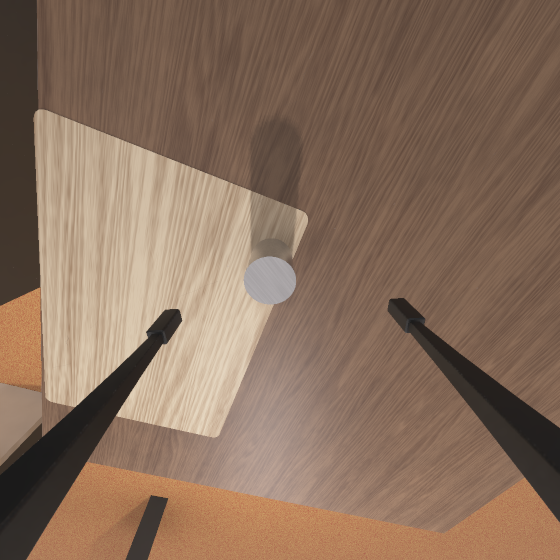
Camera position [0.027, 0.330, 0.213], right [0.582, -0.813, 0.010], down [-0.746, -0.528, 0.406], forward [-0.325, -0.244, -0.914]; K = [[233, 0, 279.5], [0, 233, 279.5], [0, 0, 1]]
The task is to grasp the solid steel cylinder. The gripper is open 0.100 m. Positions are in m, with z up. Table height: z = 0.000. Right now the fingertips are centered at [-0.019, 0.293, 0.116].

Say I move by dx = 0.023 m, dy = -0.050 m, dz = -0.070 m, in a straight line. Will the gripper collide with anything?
Yes

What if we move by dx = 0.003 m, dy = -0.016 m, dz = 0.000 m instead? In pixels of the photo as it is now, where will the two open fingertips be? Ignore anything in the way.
[213, 325] and [415, 315]

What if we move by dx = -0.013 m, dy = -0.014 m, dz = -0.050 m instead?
[217, 299] and [357, 292]

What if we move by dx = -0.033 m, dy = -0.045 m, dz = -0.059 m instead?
[242, 331] and [365, 325]

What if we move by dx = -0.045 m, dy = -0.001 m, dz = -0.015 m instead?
[159, 354] and [323, 346]
